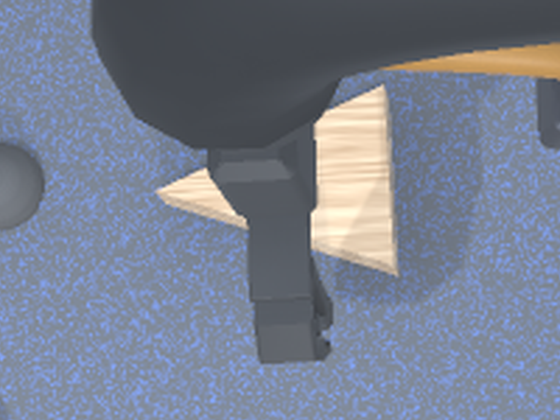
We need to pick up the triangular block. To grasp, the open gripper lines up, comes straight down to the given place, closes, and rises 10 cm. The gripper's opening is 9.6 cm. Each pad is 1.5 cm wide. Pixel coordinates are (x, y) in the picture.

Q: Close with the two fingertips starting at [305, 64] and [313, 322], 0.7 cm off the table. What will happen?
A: It's held firmly, and lifts cleanly.
